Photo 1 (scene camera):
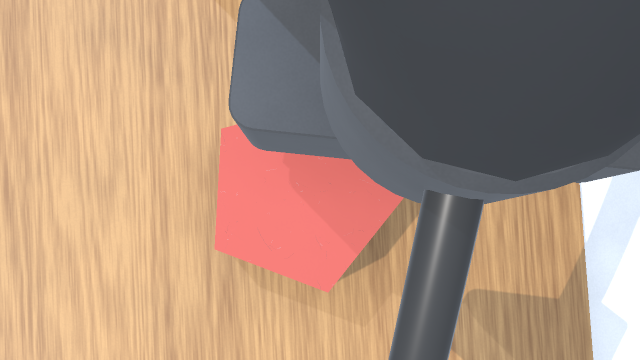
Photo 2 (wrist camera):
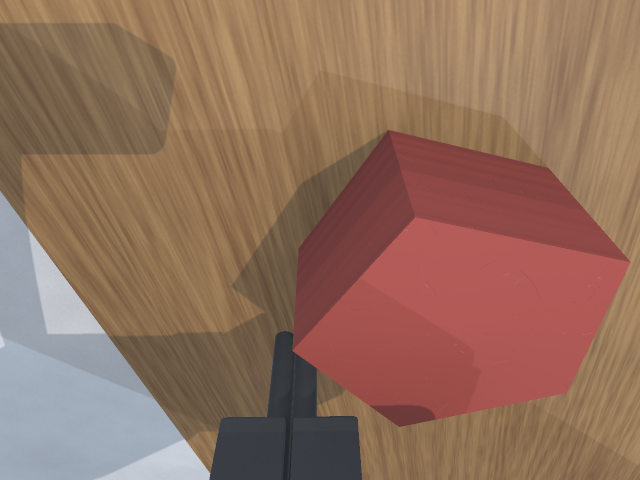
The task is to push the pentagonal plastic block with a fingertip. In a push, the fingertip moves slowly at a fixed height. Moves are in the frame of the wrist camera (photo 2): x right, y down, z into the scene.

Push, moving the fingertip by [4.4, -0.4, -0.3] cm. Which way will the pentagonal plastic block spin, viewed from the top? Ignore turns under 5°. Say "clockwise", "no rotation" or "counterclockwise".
counterclockwise

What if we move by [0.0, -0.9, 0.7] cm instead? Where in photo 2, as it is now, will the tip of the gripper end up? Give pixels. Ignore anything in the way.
[297, 312]

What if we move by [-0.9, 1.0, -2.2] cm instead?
[260, 396]
